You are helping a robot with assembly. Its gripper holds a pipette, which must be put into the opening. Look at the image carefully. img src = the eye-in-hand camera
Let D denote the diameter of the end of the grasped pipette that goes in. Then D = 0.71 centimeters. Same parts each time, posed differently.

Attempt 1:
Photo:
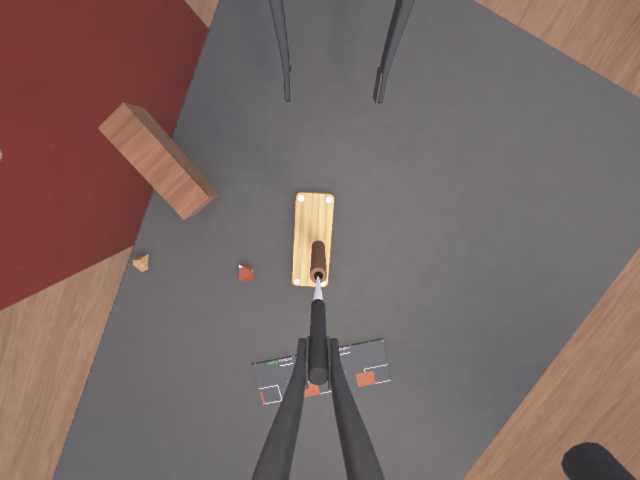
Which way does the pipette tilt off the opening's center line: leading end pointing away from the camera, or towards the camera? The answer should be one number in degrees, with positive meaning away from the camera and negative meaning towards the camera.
0
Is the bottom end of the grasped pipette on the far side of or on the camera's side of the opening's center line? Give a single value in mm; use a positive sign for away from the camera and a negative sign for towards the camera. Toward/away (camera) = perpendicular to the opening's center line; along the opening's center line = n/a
-3.4
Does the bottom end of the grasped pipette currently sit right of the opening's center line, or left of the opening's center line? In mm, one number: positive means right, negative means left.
-0.1

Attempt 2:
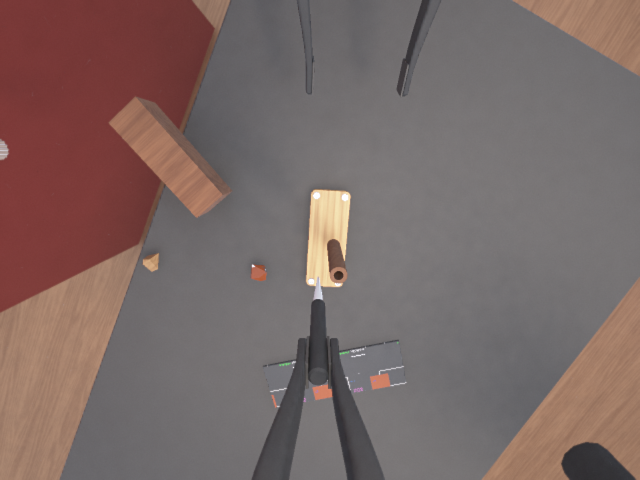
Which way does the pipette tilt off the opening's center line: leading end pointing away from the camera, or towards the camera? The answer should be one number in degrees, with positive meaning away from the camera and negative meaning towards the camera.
0
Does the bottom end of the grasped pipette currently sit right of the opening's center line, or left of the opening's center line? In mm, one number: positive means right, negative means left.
-15.9

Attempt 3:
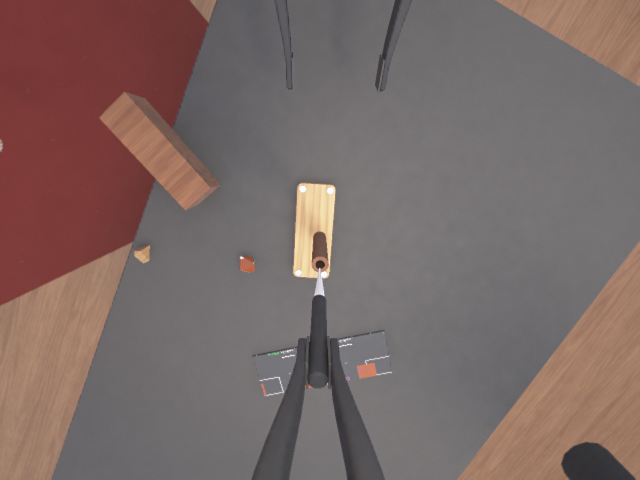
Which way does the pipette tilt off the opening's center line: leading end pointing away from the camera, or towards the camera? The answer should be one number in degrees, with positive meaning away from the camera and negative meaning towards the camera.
-4
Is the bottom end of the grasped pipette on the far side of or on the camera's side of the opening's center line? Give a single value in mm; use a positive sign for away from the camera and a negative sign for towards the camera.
-1.6
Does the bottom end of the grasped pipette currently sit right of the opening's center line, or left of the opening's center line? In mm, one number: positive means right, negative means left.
-0.2

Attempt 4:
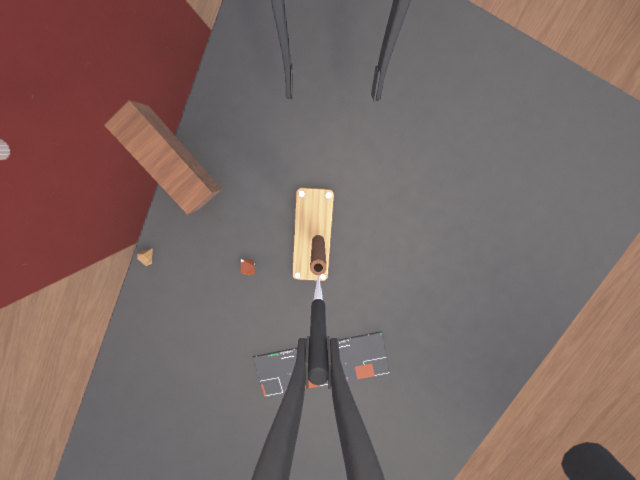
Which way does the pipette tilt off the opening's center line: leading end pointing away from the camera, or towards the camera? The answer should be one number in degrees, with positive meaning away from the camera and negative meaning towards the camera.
0
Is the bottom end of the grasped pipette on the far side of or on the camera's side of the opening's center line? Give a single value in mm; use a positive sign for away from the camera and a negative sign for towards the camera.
0.0
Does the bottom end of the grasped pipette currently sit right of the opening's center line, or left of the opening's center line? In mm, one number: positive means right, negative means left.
0.0

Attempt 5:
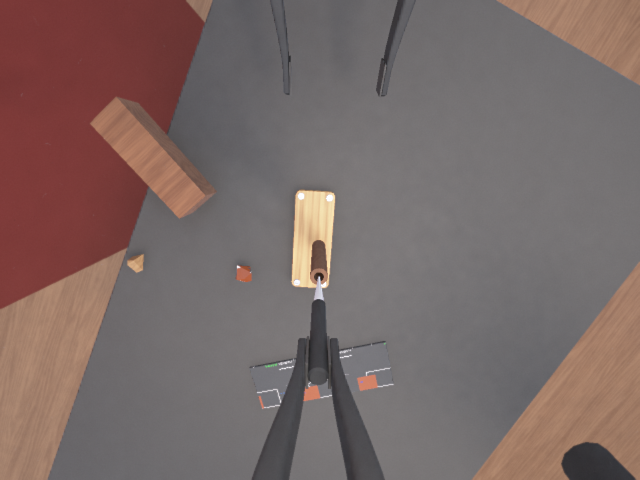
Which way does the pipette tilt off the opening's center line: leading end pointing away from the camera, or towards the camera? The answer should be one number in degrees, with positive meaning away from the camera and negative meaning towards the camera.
0
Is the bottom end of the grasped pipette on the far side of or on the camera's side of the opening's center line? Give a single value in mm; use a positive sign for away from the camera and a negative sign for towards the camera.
0.0
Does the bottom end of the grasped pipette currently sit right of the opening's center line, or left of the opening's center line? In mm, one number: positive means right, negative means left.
0.0

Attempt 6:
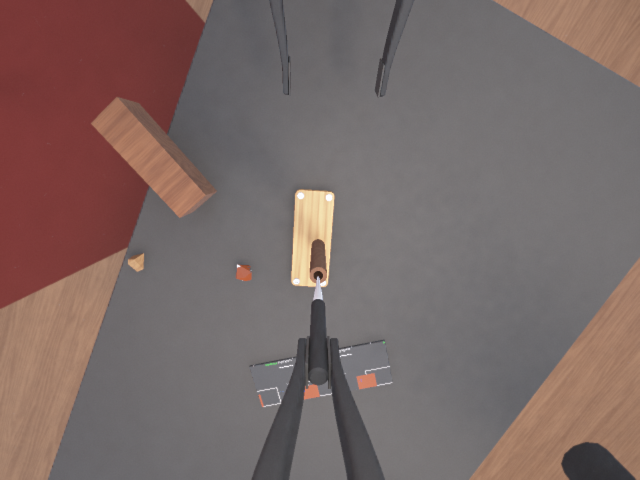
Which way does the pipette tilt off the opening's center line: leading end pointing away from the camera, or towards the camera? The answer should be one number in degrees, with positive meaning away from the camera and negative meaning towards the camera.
0
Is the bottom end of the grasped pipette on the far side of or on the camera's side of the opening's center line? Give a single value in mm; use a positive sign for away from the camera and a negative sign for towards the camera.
0.0
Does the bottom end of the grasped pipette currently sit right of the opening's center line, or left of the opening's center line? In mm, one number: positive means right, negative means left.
0.0

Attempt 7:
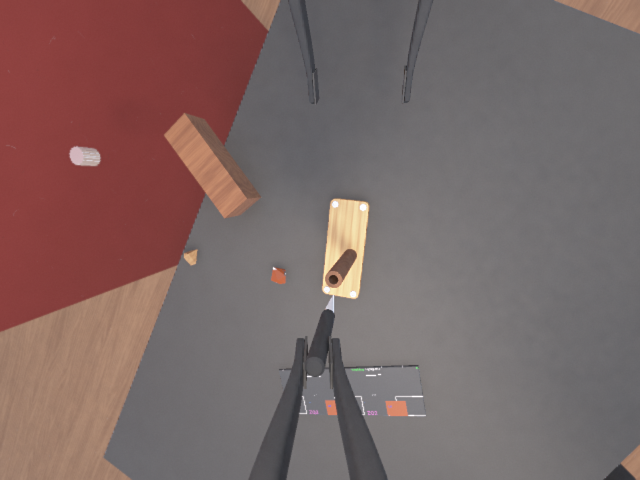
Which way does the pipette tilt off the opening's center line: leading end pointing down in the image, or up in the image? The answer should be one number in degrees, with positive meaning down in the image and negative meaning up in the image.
5
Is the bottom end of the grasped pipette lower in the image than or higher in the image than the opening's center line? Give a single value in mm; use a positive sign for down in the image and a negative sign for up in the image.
12.4
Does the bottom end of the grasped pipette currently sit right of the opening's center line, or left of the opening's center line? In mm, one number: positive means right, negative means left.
0.5

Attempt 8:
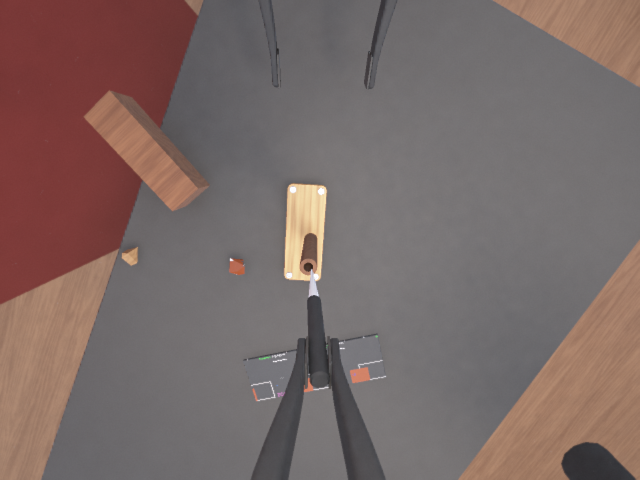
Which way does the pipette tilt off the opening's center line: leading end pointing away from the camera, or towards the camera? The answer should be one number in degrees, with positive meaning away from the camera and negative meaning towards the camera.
-4
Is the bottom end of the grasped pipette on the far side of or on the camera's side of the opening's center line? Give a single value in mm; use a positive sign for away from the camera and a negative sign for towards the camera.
-0.4
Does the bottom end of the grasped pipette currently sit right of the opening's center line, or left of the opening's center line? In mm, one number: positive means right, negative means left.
2.8
